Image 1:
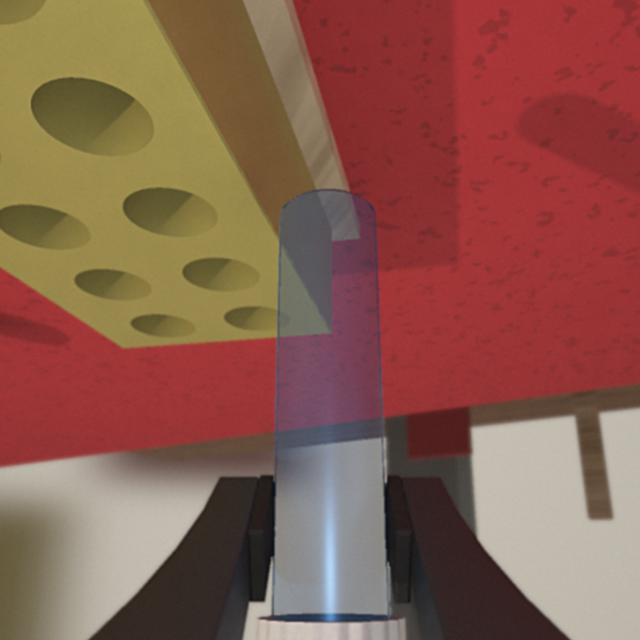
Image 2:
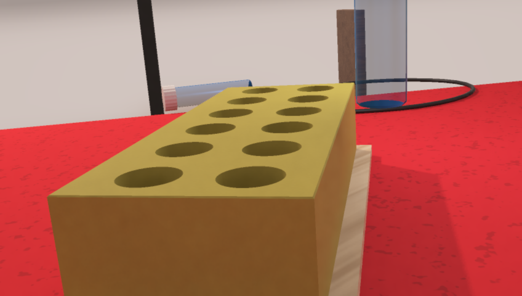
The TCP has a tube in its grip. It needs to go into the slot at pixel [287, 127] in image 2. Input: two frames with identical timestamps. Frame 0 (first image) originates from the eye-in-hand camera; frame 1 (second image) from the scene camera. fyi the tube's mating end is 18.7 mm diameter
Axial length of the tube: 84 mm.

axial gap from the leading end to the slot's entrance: 7.1 mm
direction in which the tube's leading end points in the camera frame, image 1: [0.00, -0.95, 0.32]
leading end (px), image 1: (327, 213)
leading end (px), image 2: (381, 104)
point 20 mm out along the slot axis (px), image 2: (283, 75)
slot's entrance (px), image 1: (170, 213)
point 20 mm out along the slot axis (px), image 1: (163, 298)
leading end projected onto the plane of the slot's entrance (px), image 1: (327, 182)
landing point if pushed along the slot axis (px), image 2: (381, 122)
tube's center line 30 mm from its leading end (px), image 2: (380, 22)
